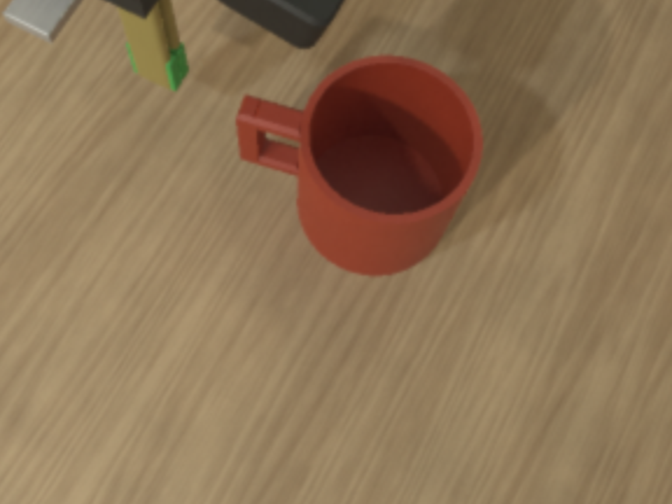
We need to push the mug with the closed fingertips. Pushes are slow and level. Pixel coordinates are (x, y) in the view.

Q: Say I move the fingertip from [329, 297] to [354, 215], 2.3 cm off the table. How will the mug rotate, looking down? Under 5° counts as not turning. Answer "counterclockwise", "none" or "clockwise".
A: none

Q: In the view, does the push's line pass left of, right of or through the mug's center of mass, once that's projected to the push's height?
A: Through it

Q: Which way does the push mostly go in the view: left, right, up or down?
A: up
